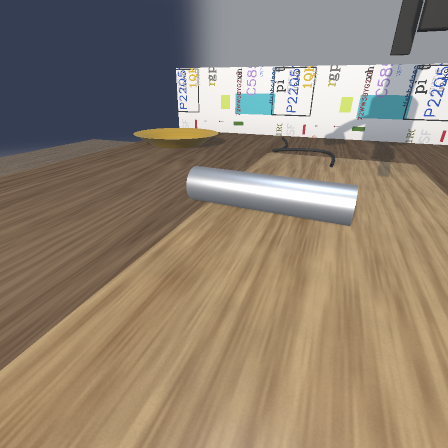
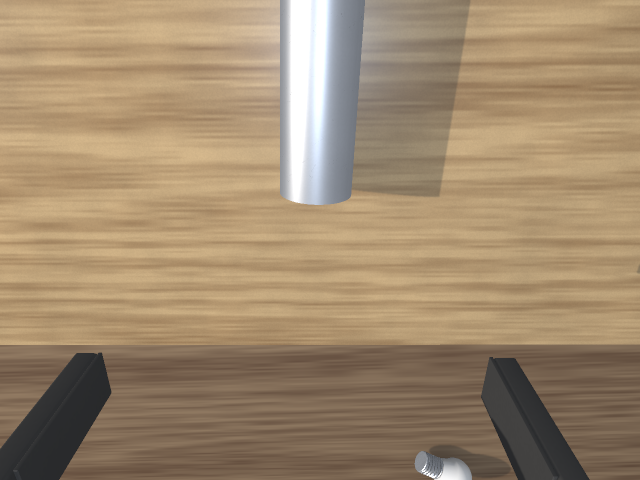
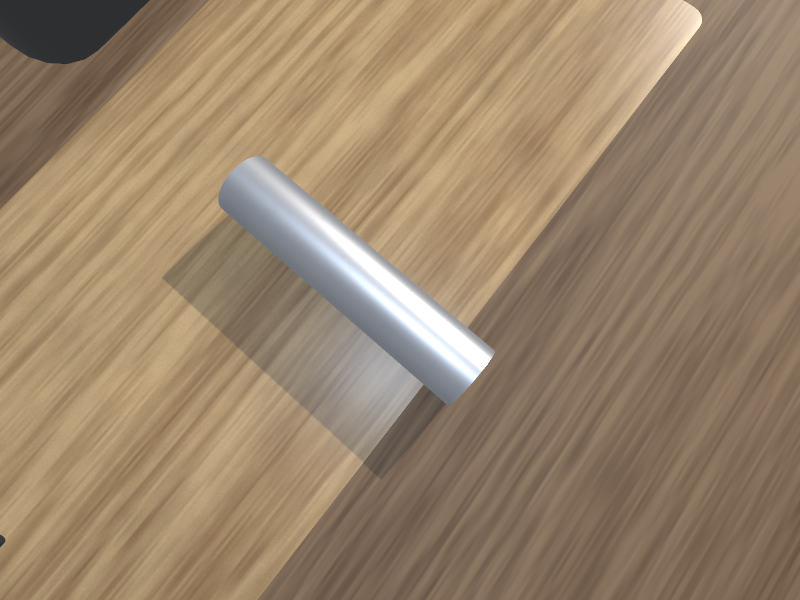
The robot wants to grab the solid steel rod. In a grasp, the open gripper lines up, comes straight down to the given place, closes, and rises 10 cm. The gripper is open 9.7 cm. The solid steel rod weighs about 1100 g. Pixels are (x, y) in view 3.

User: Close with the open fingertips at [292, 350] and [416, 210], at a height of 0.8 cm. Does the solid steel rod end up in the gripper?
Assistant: Yes.
